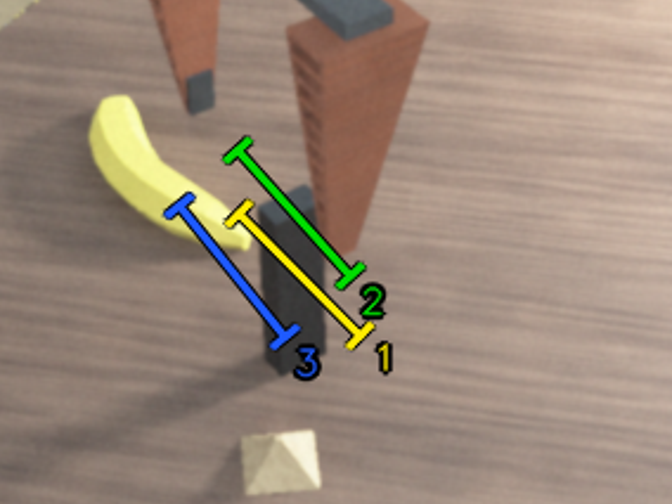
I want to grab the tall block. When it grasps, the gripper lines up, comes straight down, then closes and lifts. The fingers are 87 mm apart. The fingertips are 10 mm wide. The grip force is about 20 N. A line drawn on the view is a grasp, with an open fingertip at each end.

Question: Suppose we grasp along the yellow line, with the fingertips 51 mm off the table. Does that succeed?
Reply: Yes.
